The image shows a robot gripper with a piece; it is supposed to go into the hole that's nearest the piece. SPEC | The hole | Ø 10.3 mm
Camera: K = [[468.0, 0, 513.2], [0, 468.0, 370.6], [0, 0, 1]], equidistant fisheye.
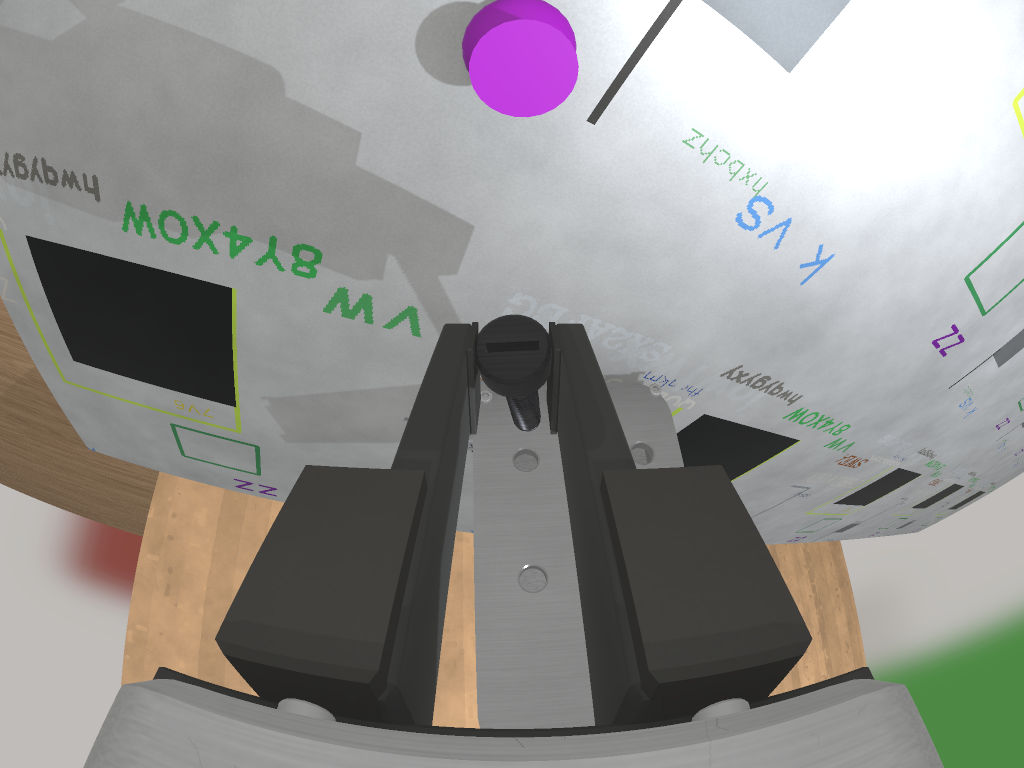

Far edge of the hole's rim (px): (526, 448)
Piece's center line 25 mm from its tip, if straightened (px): (529, 377)
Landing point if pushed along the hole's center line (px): (525, 460)
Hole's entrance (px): (525, 459)
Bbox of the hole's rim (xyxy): [513, 448, 538, 470]
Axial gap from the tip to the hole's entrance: 35 mm
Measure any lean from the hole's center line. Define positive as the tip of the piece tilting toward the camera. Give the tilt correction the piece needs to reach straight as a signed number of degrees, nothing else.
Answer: 13.2
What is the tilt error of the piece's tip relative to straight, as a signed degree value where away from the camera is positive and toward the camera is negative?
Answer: +13.2°
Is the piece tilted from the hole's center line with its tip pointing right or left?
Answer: Right
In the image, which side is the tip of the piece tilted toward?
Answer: Right
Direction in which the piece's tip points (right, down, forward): [0.09, 0.39, 0.92]
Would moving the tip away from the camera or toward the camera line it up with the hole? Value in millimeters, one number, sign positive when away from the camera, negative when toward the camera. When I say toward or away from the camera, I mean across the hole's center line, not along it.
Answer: 1
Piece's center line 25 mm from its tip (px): (521, 394)
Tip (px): (527, 418)
